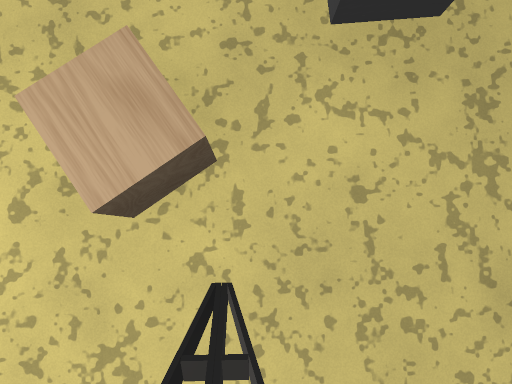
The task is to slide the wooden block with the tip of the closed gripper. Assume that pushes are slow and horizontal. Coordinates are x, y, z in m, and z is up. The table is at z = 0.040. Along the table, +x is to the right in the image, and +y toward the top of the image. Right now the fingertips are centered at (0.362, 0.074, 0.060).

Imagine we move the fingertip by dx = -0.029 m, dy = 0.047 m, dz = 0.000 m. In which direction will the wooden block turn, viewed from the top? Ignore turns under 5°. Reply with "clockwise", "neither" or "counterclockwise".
neither

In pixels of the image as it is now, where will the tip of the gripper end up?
(145, 161)

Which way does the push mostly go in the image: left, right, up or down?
up
